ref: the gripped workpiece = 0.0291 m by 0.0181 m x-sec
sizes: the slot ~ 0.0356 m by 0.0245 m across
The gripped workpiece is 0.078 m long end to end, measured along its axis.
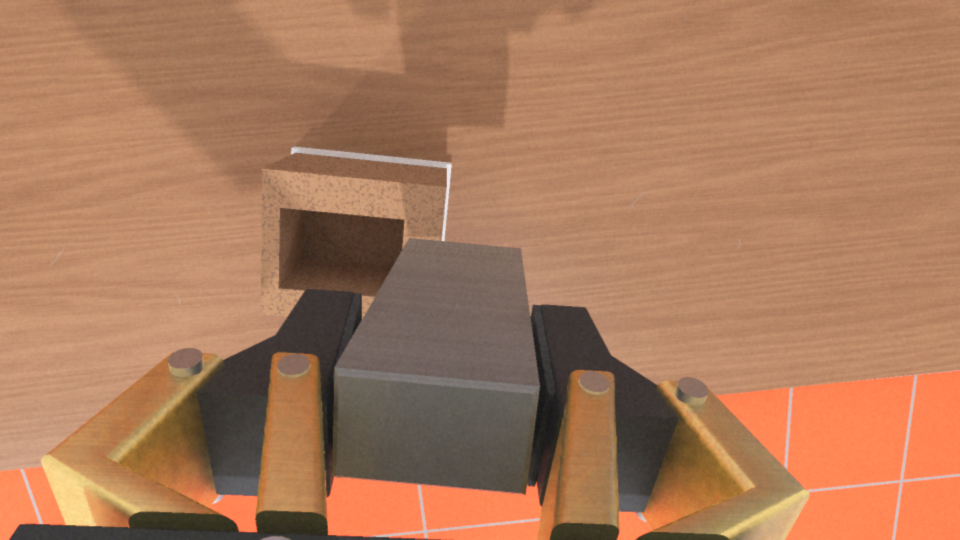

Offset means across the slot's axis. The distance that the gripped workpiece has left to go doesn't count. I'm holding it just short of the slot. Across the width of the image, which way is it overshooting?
To the right.

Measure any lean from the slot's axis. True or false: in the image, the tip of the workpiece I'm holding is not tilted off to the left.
True

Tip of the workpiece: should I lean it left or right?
Left.

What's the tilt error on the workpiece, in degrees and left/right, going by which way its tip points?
4° right
